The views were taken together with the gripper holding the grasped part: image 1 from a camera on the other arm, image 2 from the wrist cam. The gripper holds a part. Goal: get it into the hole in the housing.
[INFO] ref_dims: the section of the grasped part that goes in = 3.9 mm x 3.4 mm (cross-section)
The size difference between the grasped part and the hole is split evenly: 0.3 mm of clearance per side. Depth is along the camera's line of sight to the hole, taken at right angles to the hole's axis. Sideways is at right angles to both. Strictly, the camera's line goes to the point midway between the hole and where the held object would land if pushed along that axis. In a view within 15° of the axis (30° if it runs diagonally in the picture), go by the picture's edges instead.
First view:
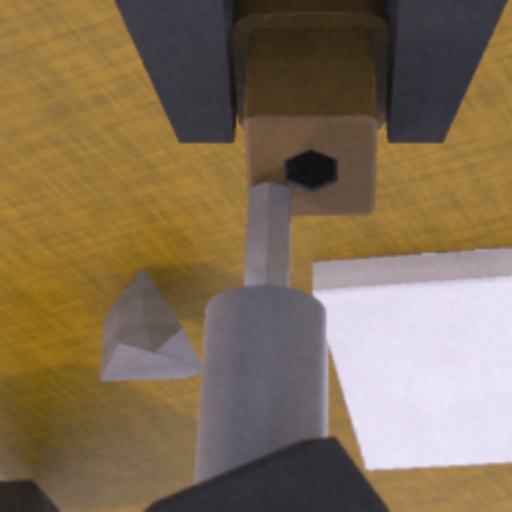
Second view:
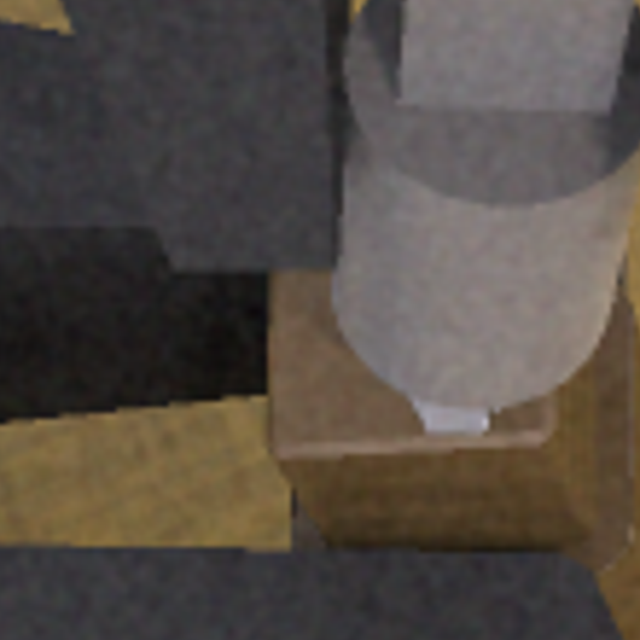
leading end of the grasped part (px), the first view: (269, 193)
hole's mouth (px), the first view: (311, 171)
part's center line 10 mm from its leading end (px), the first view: (266, 307)
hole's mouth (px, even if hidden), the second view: (409, 318)
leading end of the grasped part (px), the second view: (455, 393)
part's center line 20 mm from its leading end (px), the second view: (488, 175)
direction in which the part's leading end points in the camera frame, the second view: [-0.06, 0.48, 0.88]
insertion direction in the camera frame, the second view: [0.17, 0.48, 0.86]
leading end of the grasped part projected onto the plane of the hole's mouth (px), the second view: (458, 398)
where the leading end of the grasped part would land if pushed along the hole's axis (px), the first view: (270, 188)

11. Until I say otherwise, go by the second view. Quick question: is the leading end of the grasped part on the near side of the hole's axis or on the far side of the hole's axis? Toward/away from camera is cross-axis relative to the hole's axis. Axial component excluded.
near side

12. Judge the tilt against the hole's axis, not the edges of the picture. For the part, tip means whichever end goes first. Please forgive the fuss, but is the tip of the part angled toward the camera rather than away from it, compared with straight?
No

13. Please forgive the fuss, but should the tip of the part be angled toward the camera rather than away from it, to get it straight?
Yes

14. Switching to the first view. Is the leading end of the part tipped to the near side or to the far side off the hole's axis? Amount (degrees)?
near side, 13°

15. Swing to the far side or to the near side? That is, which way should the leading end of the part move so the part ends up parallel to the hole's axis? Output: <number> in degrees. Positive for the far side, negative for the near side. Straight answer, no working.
13
